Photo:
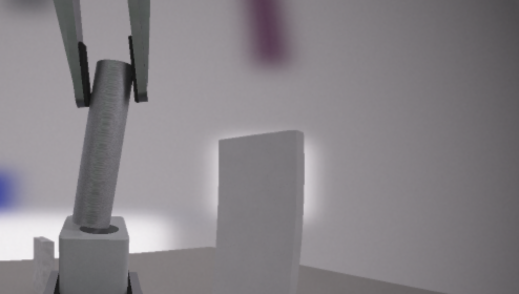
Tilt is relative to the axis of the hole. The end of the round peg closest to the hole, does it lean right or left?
It leans left.
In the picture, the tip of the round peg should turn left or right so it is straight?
right
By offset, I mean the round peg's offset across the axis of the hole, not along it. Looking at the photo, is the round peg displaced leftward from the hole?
Yes
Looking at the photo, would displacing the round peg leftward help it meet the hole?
No
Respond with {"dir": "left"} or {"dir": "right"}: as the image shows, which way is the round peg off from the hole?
{"dir": "left"}
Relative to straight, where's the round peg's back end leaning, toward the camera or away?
It's leaning away from the camera.
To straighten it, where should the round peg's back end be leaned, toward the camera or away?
It should be leaned toward the camera.
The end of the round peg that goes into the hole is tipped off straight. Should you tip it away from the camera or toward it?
away
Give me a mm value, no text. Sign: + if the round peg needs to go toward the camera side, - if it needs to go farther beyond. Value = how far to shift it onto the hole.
3.4
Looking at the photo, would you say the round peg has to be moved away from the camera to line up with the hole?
No
